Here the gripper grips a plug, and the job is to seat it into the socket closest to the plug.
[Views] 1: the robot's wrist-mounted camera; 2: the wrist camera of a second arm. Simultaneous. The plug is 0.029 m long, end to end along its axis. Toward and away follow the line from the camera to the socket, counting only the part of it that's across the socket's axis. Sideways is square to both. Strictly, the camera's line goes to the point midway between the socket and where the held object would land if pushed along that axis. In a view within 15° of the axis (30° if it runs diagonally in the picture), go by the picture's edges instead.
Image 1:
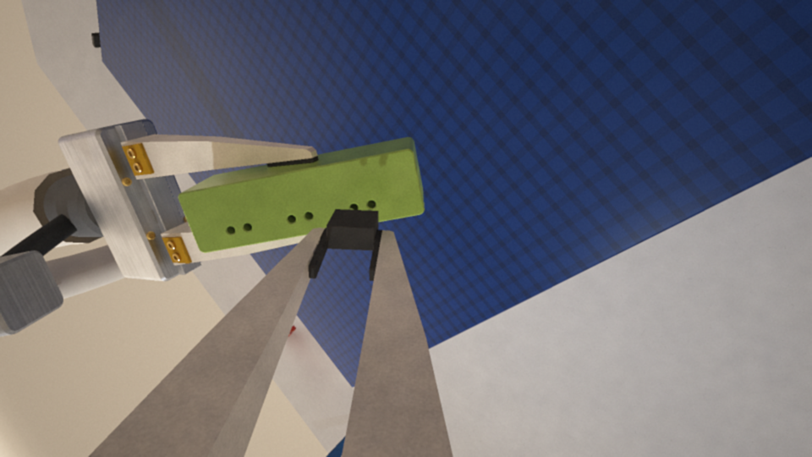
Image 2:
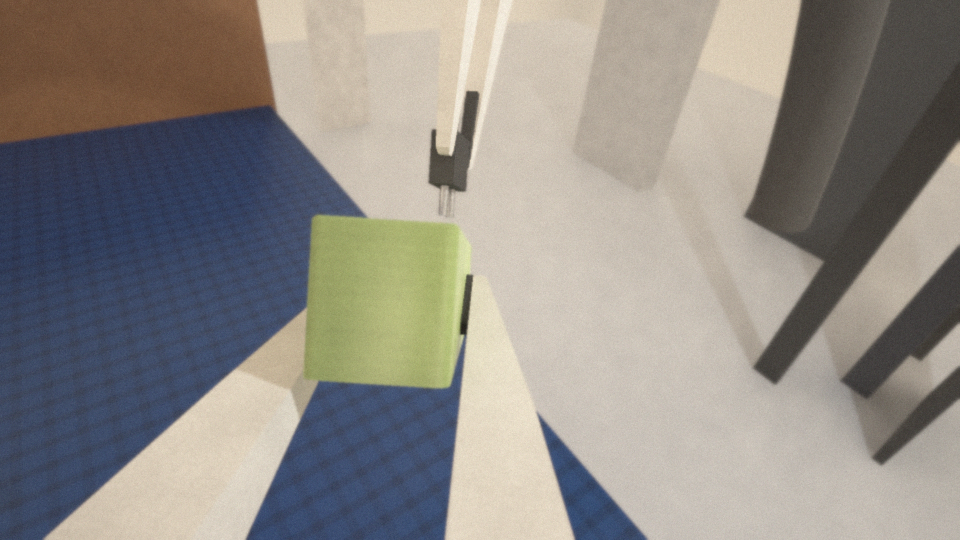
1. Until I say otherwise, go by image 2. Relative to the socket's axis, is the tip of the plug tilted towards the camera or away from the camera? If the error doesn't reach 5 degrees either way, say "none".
none
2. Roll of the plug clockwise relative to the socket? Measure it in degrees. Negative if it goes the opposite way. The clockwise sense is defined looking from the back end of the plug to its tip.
13
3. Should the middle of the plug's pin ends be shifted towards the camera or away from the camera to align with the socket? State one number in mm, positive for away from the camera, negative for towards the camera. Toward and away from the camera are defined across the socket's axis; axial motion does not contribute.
-0.1
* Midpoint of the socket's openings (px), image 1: (362, 206)
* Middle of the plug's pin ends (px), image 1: (360, 212)
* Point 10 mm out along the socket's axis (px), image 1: (360, 213)
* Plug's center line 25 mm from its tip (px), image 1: (351, 234)
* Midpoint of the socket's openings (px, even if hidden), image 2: (445, 241)
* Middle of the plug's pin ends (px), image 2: (446, 216)
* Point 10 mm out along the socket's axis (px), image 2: (447, 213)
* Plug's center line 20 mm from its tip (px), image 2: (449, 160)
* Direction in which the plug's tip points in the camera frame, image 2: [-0.06, 1.00, 0.01]
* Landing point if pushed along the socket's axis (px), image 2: (444, 241)
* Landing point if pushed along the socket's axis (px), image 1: (362, 205)
